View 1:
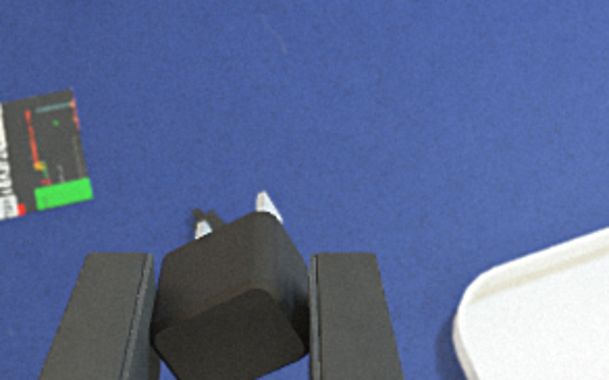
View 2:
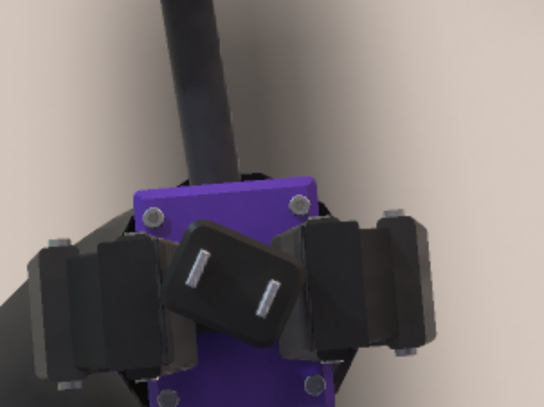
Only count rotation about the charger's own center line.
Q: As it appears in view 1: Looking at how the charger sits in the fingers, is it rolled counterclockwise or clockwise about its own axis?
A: counterclockwise
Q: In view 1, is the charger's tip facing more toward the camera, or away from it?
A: away
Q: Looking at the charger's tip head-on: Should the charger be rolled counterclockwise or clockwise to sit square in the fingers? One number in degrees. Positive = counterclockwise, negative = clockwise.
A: 28.6
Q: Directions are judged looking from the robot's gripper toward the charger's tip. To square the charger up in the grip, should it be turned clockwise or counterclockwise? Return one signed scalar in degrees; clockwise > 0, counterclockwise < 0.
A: 28.6
